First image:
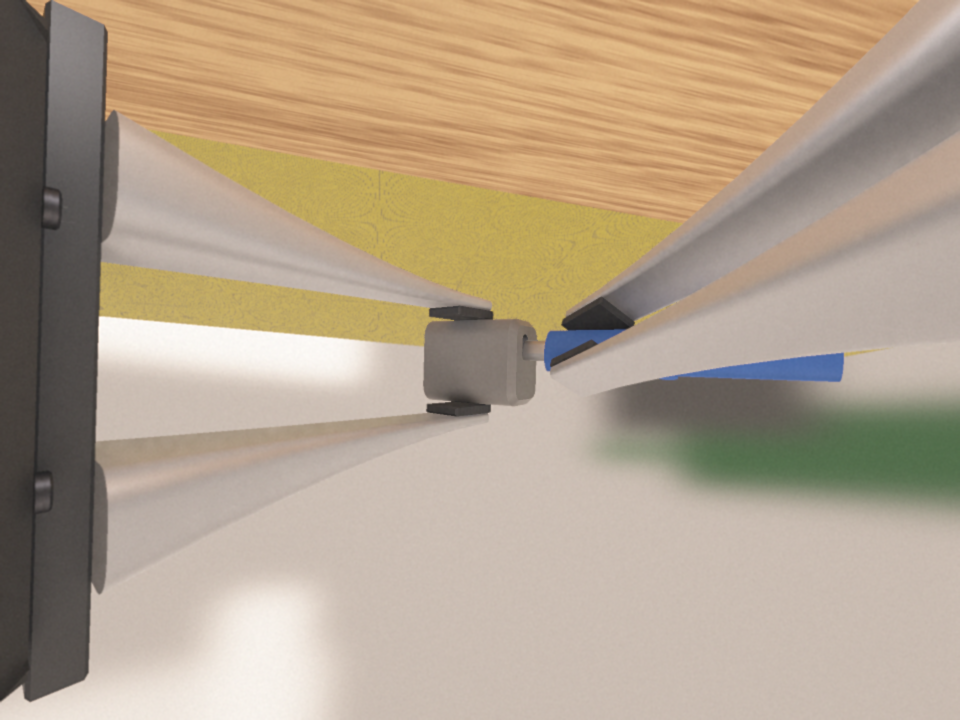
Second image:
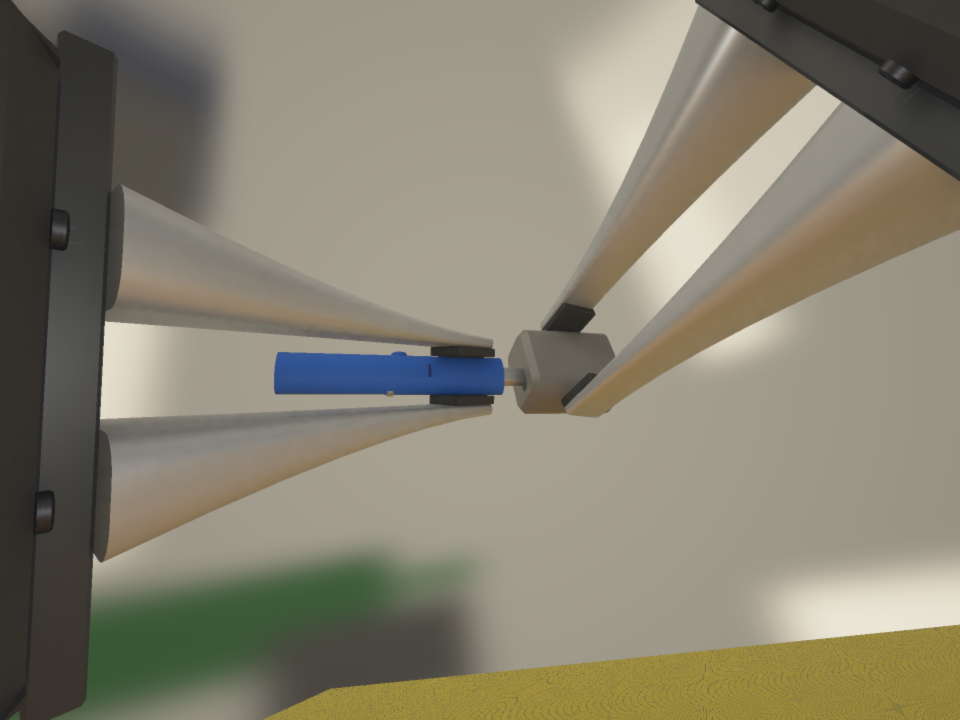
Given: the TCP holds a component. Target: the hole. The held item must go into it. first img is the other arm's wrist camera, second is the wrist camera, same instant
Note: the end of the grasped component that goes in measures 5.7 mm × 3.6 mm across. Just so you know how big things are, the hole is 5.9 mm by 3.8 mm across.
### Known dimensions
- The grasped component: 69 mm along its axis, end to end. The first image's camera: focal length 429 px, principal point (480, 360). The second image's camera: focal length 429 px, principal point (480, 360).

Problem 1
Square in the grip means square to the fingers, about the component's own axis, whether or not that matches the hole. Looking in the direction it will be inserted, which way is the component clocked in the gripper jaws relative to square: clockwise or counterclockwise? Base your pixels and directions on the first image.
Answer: Counterclockwise

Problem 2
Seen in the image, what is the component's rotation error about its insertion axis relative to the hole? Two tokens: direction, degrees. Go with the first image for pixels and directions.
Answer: clockwise 16

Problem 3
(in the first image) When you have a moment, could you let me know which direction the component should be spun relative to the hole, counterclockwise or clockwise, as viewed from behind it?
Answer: Counterclockwise

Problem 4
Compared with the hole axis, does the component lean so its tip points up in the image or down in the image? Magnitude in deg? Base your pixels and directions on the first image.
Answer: 0°
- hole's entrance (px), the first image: (525, 344)
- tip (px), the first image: (525, 350)
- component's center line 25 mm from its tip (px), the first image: (616, 351)
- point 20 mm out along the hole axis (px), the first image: (596, 344)
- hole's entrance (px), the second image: (523, 381)
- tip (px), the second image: (522, 376)
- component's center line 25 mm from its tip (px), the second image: (441, 375)
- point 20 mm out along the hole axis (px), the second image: (459, 381)
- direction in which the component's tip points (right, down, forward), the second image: [0.96, 0.03, 0.27]
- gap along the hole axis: 0.1 mm
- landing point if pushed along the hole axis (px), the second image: (523, 376)
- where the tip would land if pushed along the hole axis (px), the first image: (524, 350)
